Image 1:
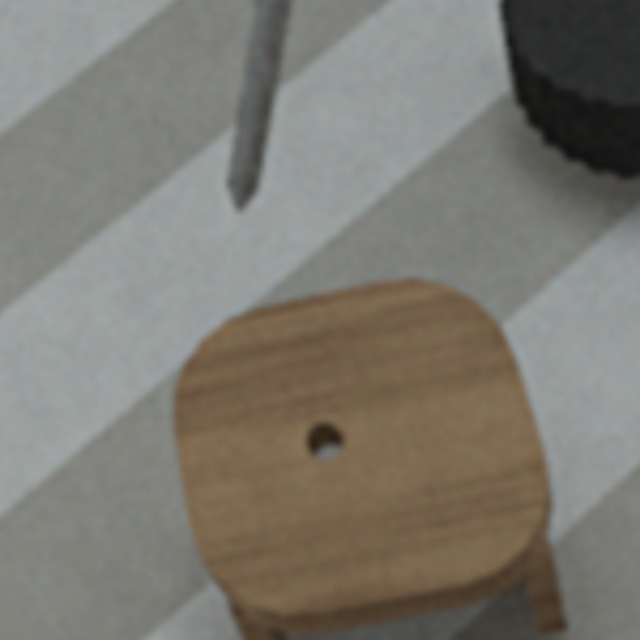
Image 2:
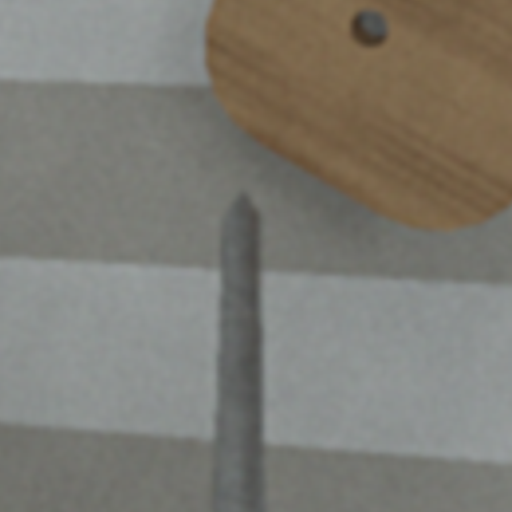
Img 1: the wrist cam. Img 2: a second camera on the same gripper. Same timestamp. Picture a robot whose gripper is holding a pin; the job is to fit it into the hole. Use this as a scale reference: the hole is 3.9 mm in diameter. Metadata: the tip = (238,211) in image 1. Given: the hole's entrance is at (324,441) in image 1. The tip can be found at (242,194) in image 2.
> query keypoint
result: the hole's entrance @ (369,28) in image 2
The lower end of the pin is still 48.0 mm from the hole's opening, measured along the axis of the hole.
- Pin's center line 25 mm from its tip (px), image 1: (268,31)
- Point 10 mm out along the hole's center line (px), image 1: (308,396)
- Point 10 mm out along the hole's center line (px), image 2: (350,52)
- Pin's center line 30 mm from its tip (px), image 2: (239,438)
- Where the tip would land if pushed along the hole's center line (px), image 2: (360,42)
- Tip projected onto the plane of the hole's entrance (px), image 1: (327,456)
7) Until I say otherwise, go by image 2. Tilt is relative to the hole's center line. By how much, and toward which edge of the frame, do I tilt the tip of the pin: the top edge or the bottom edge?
8° toward the bottom edge
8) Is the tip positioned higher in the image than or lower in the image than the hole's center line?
Lower
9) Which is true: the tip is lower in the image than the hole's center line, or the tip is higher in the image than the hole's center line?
Lower
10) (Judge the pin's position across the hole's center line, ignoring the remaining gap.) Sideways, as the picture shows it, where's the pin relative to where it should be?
Too far left
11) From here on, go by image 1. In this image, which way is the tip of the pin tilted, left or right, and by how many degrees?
Left, 16 degrees
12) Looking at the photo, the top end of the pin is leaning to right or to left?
right
